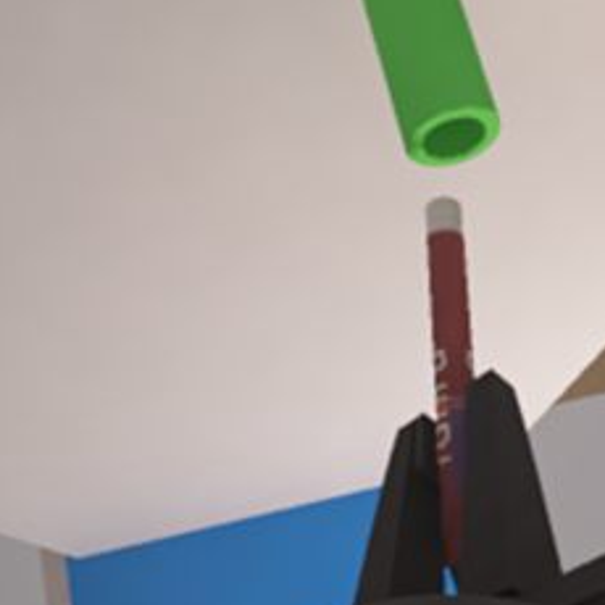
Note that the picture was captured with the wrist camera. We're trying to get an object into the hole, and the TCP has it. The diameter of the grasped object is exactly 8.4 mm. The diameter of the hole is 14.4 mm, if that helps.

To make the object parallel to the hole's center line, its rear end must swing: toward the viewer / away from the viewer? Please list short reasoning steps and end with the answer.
If it were straight, the object would be seen about 62° from end-on
It's seen about 57° from end-on
Its rear end leans 62 - 57 = 5° toward the viewer, so its leading end points away from the viewer
Answer: away

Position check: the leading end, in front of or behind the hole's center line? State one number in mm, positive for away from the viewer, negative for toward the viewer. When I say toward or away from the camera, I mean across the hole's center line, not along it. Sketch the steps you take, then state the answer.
Leading end at (443, 204), hole at (453, 139)
Gap along the axis ≈ 10.5 mm
Pushed straight in, it lands at (431, 163)
Its miss has a component of 16.8 px away from the viewer
Scale that way ≈ 2.43 px/mm
Offset = 16.8 / 2.43 = 6.9 mm
Answer: +6.9

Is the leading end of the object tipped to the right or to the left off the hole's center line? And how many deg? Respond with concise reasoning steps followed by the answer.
Leading end at (443, 204)
50 mm back along its center line: (457, 418)
If it were straight, that would be at (505, 415)
The difference has a component of 45.8 px to the left
At about 4.93 px/mm, that's 45.8 / 4.93 = 9.3 mm
Its rear end leans asin(9.3 / 50) = 11° that way, so its leading end points to the right
Answer: right, 11°

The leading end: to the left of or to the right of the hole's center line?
left
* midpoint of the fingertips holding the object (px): (454, 405)
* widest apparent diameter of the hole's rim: 66 px
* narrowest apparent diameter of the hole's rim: 36 px
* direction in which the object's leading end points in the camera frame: [-0.06, -0.93, 0.35]
